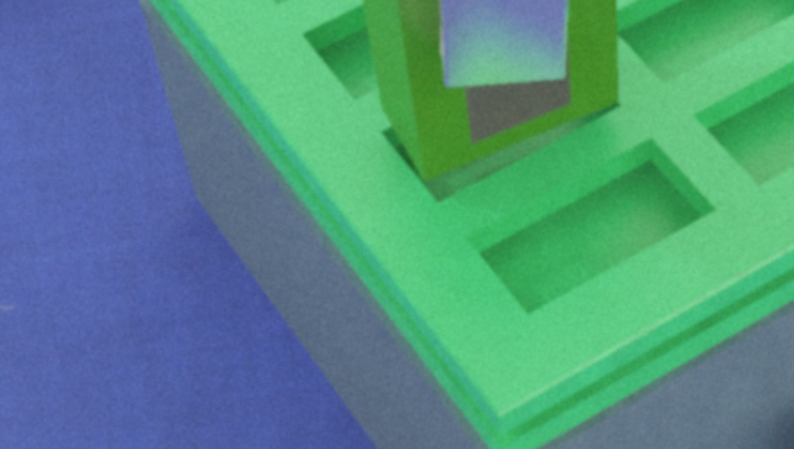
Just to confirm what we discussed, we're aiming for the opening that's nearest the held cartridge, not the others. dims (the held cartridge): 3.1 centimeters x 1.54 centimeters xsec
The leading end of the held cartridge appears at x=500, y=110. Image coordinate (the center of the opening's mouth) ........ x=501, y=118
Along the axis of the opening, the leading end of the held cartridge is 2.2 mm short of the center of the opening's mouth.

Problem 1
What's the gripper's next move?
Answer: Roll the held cartridge 7° anticlockwise, as seen from its rear end. Then guide it straight in.

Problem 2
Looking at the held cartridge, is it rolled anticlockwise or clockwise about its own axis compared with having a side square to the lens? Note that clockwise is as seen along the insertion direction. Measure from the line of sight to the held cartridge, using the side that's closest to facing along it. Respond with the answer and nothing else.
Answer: anticlockwise

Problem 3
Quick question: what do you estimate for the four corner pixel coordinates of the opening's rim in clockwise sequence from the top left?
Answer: x=380, y=131, x=561, y=38, x=622, y=105, x=437, y=203

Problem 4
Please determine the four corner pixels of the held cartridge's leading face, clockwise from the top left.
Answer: x=393, y=116, x=568, y=46, x=607, y=104, x=429, y=177

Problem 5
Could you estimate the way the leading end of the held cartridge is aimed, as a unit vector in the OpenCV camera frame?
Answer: [0.04, 0.54, 0.84]

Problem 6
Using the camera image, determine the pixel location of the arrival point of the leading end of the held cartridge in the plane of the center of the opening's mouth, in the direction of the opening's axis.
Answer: x=501, y=120

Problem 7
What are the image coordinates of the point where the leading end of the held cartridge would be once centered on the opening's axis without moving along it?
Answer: x=500, y=108
